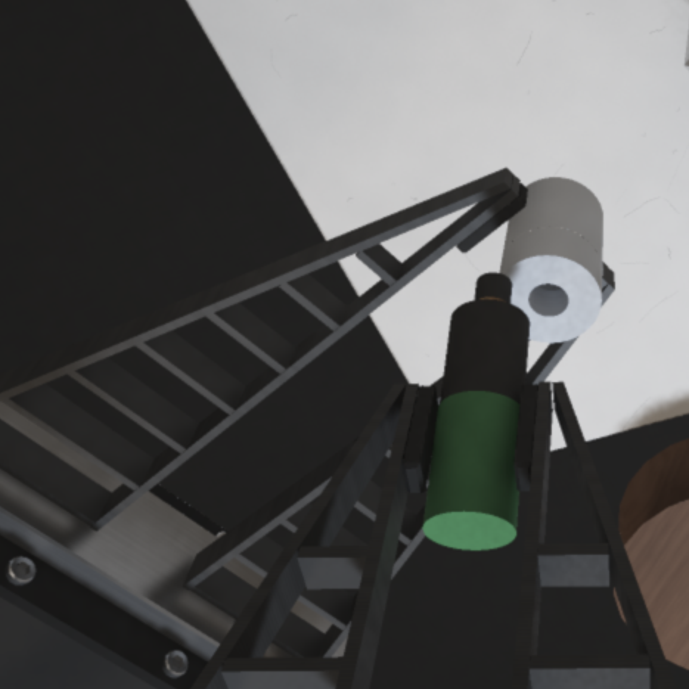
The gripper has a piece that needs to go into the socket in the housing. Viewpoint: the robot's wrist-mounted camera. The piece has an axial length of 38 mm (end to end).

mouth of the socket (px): (548, 300)
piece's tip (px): (494, 282)
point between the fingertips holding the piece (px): (480, 397)
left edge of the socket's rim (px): (528, 297)
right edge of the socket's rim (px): (568, 303)
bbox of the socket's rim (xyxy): [528, 283, 568, 316]
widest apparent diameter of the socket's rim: 40 px
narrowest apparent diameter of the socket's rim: 33 px
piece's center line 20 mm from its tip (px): (482, 404)
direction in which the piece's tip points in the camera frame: [0.01, -0.78, 0.62]
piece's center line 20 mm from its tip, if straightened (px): (478, 369)
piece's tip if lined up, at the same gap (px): (547, 307)
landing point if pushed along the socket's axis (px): (495, 275)
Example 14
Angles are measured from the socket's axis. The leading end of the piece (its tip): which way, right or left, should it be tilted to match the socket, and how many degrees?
Right, 2.8°
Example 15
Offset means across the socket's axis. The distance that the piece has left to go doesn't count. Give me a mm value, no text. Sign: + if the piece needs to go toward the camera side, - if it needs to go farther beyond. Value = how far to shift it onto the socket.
-3.0
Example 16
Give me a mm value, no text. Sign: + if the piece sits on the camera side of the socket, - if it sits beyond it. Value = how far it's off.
3.0
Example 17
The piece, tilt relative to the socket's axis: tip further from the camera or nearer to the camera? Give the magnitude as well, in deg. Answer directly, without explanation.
nearer, 19.4°
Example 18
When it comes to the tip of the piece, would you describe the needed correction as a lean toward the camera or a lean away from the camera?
Away
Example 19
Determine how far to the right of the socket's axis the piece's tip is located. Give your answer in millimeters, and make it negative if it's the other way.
-8.1
